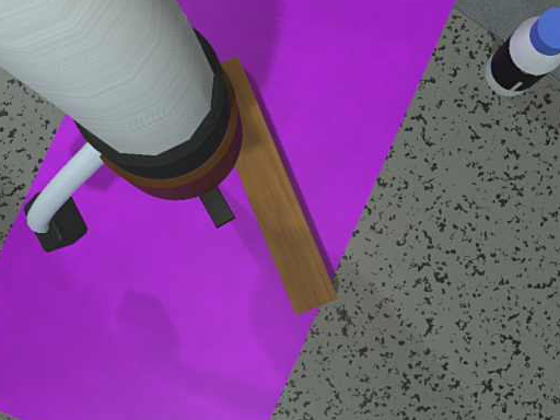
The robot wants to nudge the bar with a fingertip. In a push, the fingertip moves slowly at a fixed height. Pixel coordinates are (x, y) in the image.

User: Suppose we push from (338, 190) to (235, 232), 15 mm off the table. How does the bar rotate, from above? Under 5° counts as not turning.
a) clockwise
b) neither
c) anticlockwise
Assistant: a
